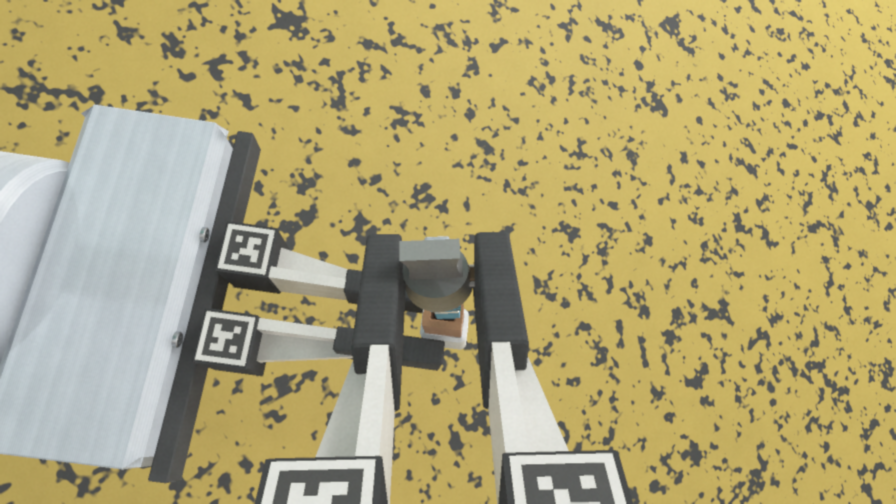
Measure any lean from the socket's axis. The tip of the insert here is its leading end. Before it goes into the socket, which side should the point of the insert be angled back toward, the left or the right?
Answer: It should be angled back toward the left.
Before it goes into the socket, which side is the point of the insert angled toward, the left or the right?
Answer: It's angled toward the right.
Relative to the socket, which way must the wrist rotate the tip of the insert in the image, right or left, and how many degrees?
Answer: Left, 2 degrees
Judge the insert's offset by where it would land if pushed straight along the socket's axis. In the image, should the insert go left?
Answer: Yes
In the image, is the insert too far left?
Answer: No
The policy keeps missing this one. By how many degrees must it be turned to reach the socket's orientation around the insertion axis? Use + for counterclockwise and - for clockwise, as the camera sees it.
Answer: -9°
